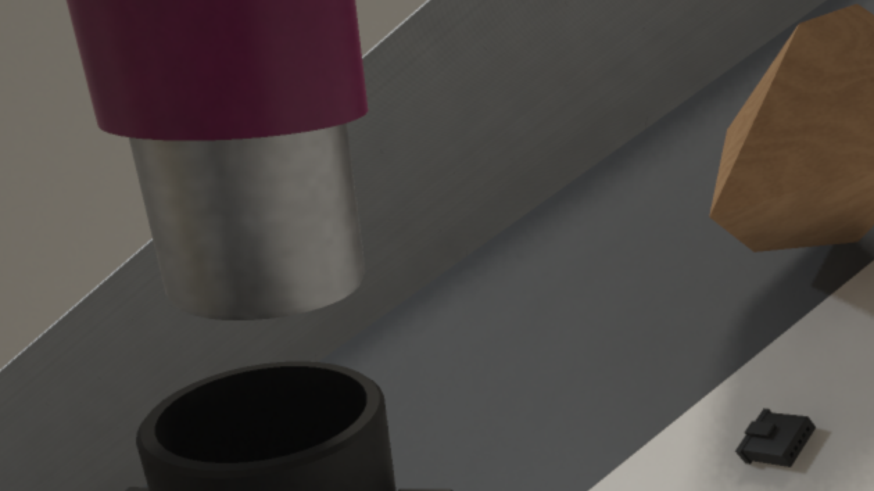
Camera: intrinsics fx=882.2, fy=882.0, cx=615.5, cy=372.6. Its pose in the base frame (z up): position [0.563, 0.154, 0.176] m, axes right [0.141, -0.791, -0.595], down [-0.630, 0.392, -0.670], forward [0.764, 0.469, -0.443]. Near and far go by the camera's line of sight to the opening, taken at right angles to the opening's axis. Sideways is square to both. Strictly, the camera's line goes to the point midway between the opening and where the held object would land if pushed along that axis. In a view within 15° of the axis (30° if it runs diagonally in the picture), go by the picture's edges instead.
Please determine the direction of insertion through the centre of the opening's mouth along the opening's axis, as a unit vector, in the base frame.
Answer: [-0.22, 0.57, -0.79]

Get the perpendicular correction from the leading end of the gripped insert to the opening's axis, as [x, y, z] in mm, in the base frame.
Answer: [-1.6, 1.0, 1.2]

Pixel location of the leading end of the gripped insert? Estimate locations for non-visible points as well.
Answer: (270, 285)

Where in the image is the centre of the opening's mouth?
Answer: (264, 409)

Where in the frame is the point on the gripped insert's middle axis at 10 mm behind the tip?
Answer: (247, 158)

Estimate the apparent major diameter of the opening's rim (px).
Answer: 214

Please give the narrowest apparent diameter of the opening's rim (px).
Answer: 90

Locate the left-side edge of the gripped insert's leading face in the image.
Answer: (172, 298)

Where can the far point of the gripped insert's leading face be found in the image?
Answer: (263, 258)

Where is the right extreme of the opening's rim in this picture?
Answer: (365, 391)

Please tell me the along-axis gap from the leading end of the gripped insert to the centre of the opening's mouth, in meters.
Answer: 0.010

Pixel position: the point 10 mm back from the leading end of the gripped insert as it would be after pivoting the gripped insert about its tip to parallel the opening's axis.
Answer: (247, 158)

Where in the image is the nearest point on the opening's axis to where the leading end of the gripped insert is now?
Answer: (241, 292)

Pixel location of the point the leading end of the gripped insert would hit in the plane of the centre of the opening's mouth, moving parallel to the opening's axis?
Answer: (290, 401)
